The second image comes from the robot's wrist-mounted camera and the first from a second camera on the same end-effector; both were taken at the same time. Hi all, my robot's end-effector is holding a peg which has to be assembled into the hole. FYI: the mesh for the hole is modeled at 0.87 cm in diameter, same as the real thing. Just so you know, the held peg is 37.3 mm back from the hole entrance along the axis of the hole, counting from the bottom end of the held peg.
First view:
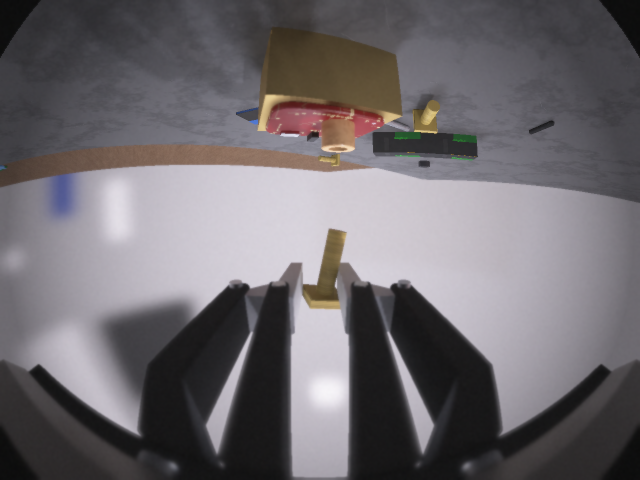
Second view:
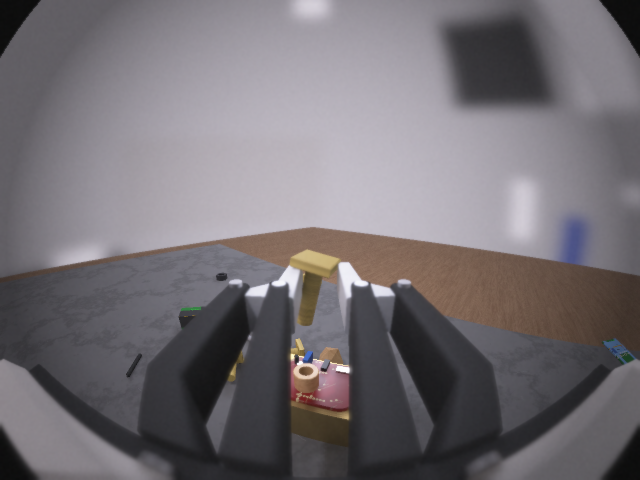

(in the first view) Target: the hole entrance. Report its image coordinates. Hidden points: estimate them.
(338, 149)

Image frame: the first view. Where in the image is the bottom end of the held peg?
(337, 230)

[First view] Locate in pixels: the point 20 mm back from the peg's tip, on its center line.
(328, 272)

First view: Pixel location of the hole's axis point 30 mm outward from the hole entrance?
(338, 214)

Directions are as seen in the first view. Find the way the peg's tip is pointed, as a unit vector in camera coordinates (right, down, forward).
[0.20, -0.97, -0.15]

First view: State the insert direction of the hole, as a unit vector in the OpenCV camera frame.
[0.00, -0.98, -0.18]

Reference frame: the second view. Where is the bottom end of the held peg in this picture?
(304, 321)

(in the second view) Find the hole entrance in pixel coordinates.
(306, 370)

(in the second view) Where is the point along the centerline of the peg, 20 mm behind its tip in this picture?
(311, 286)

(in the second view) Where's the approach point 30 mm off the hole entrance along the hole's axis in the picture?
(304, 330)

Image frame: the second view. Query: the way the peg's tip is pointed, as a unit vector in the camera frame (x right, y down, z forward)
[-0.20, 0.96, 0.20]

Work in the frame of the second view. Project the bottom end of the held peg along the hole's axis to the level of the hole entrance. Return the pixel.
(306, 373)

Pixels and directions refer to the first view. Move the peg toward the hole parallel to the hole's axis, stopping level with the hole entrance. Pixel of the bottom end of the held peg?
(338, 147)

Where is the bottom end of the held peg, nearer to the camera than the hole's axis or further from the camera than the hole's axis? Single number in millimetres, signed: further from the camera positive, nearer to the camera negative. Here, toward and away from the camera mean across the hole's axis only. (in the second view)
-3

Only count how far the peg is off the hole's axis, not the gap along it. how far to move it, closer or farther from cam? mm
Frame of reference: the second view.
farther, 3 mm

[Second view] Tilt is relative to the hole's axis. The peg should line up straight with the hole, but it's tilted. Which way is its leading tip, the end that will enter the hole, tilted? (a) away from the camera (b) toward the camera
a

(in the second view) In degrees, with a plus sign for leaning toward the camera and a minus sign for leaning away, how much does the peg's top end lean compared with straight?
+2°

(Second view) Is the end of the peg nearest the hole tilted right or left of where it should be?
left

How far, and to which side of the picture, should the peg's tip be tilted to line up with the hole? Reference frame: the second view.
11° to the right

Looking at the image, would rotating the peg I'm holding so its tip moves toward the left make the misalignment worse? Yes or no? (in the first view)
No

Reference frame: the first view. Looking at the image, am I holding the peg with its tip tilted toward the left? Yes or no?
No

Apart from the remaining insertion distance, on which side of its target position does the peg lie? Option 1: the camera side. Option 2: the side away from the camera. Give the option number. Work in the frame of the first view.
1

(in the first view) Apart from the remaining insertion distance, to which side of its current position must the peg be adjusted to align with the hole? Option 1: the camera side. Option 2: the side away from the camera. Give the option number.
2
